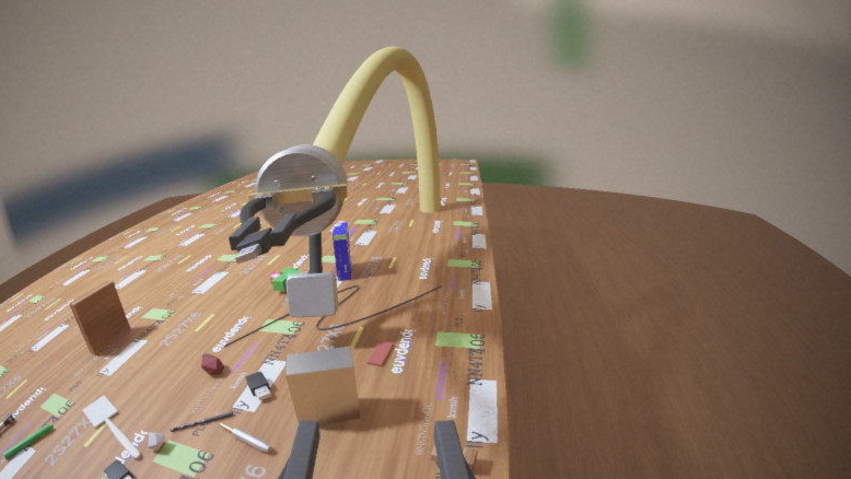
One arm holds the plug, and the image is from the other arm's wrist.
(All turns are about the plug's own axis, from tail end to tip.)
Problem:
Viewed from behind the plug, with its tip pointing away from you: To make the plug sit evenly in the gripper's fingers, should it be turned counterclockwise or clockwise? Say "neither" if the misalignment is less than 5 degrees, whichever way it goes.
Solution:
Counterclockwise
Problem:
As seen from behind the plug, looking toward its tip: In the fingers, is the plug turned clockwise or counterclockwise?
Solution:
Clockwise
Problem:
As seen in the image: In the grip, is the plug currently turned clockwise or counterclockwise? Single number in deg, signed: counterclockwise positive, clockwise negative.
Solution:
13
